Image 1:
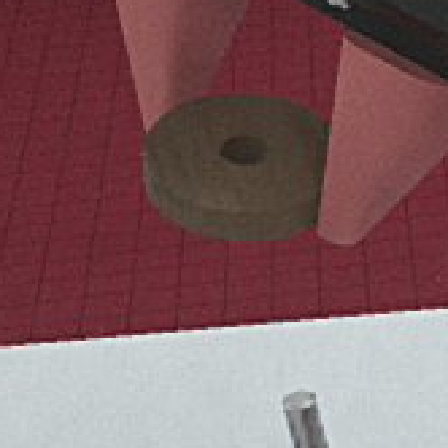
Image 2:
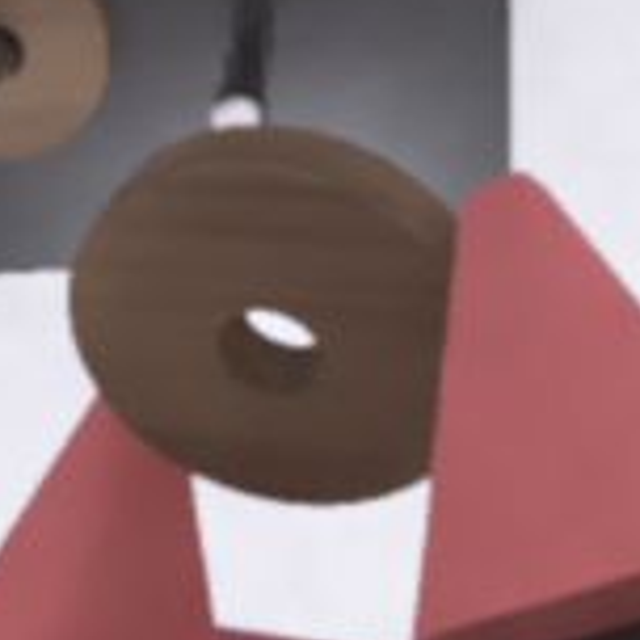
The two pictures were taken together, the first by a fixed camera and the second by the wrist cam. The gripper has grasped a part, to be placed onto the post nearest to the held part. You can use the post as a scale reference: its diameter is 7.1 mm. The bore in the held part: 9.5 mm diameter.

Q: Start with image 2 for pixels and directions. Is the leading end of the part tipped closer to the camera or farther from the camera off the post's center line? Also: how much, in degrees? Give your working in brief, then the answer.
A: Leading end at (290,304)
10 mm back along its center line: (260,375)
If it were straight, that would be at (289,359)
The difference has a component of 21.8 px farther from the camera
At about 10.25 px/mm, that's 21.8 / 10.25 = 2.1 mm
Its back end leans asin(2.1 / 10) = 12° that way, so its leading end points closer to the camera
So: closer, 12°

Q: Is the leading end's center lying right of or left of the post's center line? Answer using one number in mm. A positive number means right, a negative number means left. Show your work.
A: Leading end at (290,304), post at (237,127)
Gap along the axis ≈ 45.8 mm
Pushed straight on, it lands at (294,136)
Its miss has a component of 58.1 px right
Scale that way ≈ 7.99 px/mm
Offset = 58.1 / 7.99 = 7.3 mm
So: 7.3

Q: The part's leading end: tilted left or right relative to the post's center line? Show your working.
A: Leading end at (290,304)
10 mm back along its center line: (260,375)
If it were straight, that would be at (289,359)
The difference has a component of 26.9 px left
At about 11.89 px/mm, that's 26.9 / 11.89 = 2.3 mm
Its back end leans asin(2.3 / 10) = 13° that way, so its leading end points right
So: right
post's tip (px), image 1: (298,397)
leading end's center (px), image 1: (245,180)
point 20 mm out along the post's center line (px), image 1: (275,312)
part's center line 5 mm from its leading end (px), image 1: (244,160)
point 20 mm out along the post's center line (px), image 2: (227,186)
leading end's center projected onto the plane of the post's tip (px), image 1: (298,379)
